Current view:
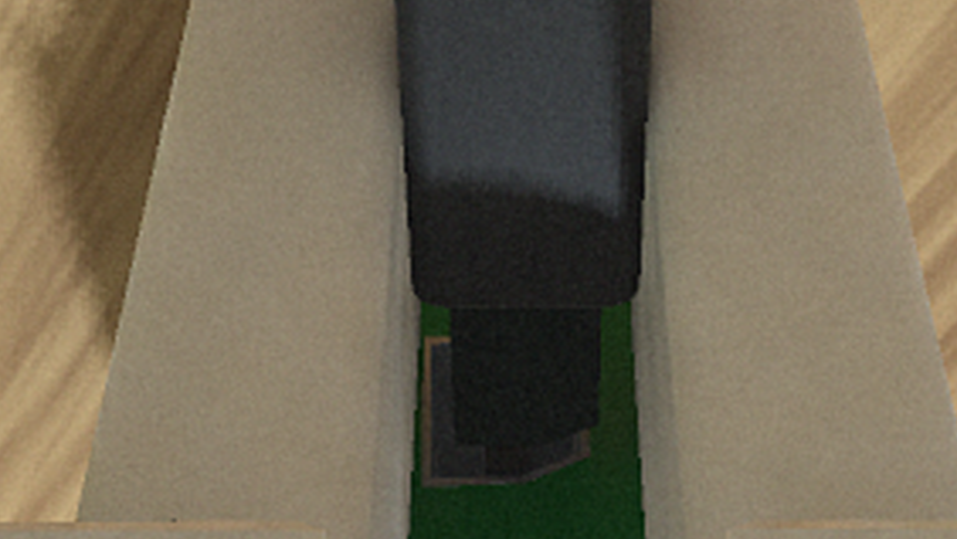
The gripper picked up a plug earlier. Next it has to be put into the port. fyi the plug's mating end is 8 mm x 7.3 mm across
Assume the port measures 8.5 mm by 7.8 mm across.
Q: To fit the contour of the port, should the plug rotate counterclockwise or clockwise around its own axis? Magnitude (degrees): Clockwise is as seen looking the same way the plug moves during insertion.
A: counterclockwise, 2°
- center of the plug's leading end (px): (526, 382)
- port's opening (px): (504, 406)
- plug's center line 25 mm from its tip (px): (523, 23)
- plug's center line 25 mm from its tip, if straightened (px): (525, 23)
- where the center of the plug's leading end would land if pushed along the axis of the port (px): (526, 406)
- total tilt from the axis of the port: 0°
